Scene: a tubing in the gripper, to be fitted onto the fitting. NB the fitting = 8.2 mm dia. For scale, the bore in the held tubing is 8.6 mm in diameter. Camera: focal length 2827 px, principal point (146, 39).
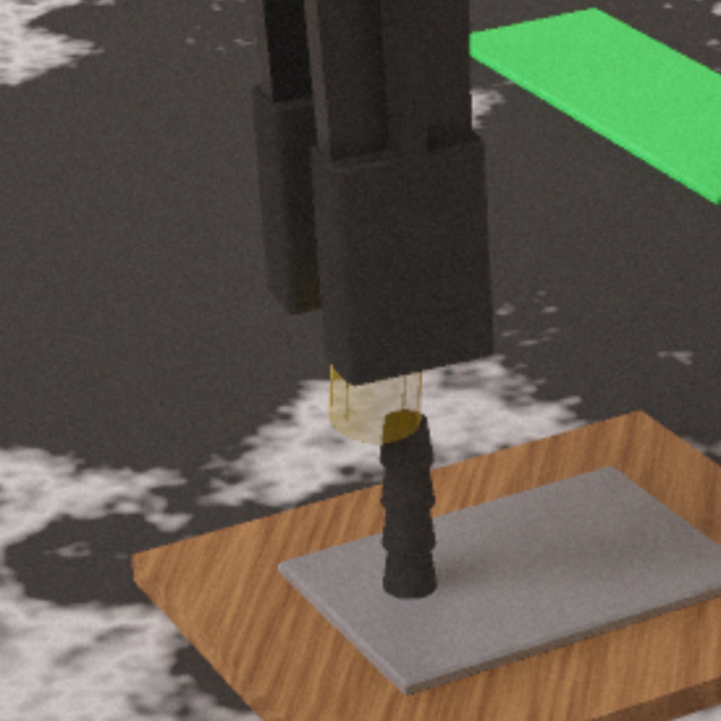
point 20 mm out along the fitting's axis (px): (402, 296)
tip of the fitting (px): (405, 419)
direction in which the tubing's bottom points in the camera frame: [0.01, 0.89, 0.45]
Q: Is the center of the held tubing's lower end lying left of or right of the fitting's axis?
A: left
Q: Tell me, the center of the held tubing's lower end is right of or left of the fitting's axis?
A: left
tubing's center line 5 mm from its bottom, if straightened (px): (373, 388)
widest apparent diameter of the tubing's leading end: 91 px
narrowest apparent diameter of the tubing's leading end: 51 px
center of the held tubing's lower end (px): (374, 418)
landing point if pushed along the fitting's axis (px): (374, 424)
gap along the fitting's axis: 1.0 mm
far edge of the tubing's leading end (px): (374, 393)
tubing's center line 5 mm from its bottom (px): (375, 390)
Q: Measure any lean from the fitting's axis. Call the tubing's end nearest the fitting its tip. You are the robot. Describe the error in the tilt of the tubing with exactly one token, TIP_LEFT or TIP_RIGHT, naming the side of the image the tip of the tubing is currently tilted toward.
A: TIP_LEFT
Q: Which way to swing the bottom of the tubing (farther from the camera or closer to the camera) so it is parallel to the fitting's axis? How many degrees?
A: closer, 7°
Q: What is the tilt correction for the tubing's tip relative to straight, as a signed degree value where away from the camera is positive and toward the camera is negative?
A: -7°
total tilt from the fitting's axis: 7°
